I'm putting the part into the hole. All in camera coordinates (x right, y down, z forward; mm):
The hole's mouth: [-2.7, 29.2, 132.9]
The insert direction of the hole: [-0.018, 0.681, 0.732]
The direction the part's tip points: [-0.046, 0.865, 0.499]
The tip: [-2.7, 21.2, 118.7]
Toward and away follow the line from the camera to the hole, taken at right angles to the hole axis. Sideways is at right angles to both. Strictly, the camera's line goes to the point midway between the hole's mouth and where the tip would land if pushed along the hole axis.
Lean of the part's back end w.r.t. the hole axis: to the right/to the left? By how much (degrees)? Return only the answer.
Right, 2 degrees

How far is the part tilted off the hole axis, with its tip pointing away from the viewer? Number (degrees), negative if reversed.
-17

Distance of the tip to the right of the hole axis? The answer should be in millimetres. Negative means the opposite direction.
-0.3

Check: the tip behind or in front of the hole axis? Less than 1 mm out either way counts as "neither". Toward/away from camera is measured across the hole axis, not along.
In front
